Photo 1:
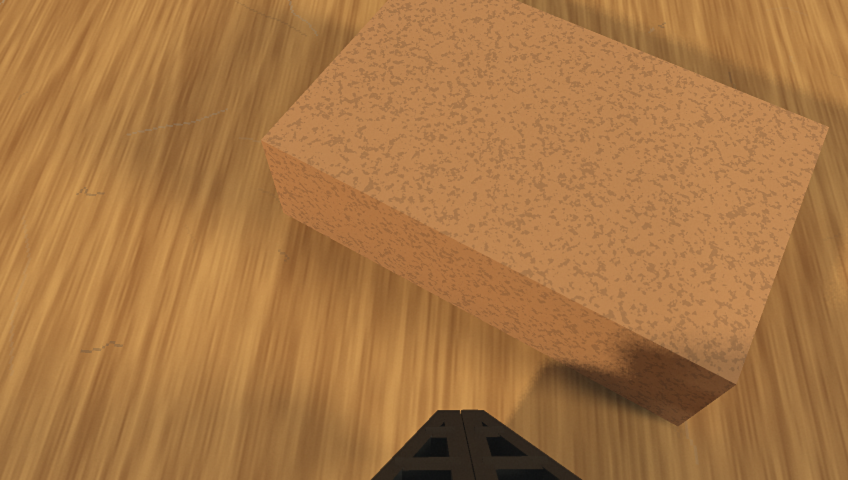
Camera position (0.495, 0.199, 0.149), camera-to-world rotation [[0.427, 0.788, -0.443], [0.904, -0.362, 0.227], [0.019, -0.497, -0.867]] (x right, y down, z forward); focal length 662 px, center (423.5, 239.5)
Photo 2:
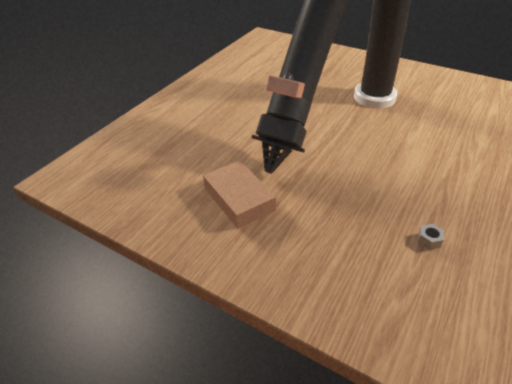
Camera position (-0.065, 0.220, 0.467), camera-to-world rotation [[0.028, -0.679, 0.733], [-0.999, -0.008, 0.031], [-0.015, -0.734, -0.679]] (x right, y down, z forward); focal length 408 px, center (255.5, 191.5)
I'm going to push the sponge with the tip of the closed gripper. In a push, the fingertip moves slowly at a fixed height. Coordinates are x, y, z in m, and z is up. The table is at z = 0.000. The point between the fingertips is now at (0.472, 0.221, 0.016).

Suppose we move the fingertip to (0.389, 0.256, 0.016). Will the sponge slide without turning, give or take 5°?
No.

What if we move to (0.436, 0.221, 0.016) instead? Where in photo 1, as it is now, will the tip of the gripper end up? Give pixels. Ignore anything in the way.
(385, 292)

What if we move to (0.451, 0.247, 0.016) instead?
(522, 302)

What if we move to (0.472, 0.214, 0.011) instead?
(427, 464)

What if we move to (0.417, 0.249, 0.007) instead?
(457, 204)
